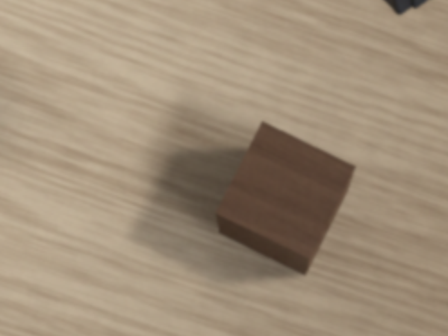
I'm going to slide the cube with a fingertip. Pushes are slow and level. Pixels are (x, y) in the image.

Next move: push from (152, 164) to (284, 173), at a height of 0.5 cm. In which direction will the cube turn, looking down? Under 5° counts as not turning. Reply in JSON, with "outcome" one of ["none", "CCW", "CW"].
{"outcome": "CW"}

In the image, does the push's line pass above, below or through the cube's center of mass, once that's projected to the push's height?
Above it

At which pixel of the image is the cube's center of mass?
(284, 201)

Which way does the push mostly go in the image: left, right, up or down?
right
